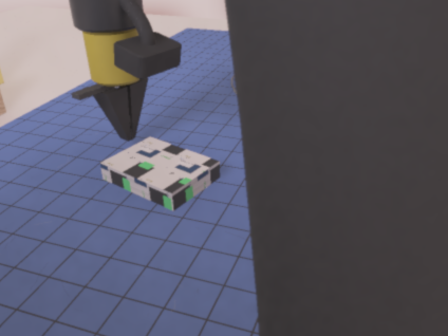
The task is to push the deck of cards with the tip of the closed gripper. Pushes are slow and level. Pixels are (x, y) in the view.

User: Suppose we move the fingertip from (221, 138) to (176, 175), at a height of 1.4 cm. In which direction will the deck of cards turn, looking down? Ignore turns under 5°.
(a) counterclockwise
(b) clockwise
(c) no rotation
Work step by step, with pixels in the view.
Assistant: In the view, it goes mostly left.
The center of mass is at (160, 170).
The push's line passes below the center of mass.
Pushing left, below the center of mass, turns it clockwise.
Answer: b
